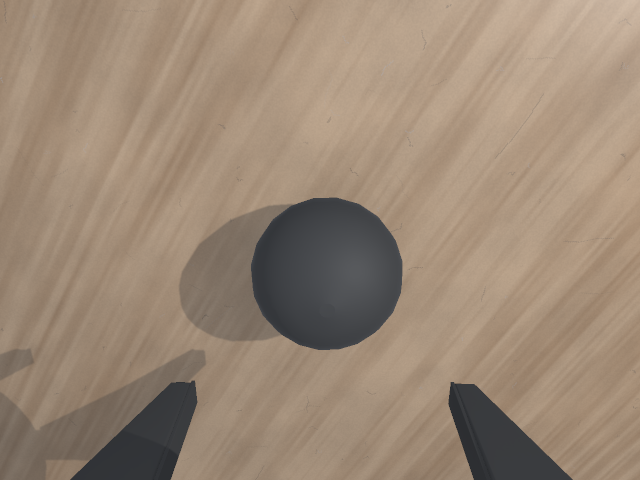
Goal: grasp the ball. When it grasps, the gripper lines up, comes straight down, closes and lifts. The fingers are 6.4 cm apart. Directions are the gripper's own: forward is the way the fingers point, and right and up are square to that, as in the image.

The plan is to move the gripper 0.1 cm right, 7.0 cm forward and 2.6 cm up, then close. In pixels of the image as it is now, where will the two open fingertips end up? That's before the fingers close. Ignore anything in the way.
(238, 207) and (415, 208)

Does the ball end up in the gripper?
No.

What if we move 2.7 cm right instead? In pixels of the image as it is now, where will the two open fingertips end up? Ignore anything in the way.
(301, 391) and (555, 393)

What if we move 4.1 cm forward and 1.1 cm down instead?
(227, 337) and (418, 338)
